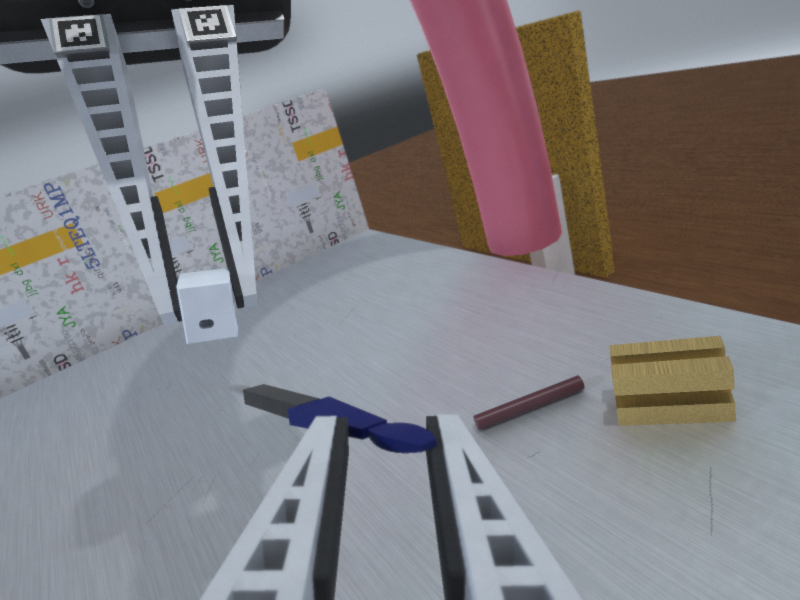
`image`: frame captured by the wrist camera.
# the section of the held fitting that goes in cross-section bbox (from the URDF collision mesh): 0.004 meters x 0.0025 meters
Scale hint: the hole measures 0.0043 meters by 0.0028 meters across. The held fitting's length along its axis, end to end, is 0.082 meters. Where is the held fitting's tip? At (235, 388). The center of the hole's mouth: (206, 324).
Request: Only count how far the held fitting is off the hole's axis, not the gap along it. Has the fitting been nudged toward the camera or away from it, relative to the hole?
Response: Away from it
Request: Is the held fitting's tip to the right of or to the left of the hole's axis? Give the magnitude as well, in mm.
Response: Right, 7.9 mm
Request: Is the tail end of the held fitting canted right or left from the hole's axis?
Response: Right
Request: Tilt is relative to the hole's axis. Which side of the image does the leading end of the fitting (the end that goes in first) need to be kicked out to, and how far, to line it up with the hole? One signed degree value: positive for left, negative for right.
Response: -22.2°
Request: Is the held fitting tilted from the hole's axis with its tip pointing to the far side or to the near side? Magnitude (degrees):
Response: Far side, 15.6°
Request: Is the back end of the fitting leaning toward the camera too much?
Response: Yes
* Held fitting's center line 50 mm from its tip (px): (329, 416)
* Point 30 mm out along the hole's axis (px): (204, 362)
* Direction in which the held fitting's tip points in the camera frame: [-0.63, -0.01, 0.78]
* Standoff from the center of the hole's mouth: 10.6 mm
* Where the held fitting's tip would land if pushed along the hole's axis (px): (234, 373)
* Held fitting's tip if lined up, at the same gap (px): (205, 336)
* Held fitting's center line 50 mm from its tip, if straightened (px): (242, 488)
